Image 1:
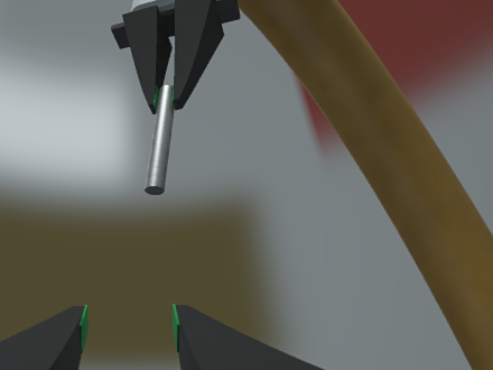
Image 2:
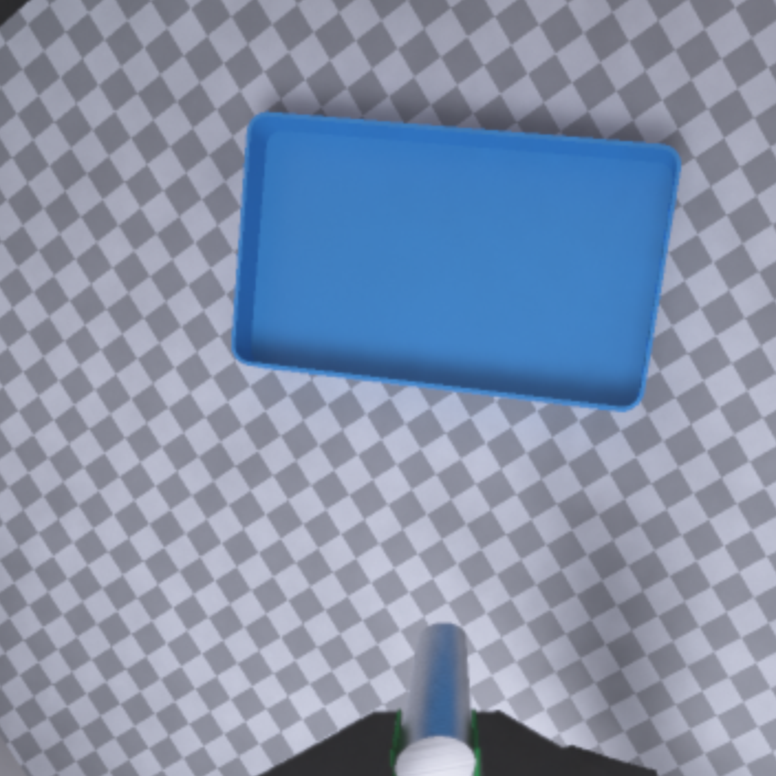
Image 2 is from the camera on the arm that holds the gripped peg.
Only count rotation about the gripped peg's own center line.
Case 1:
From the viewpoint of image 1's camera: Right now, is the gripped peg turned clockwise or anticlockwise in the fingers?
Clockwise
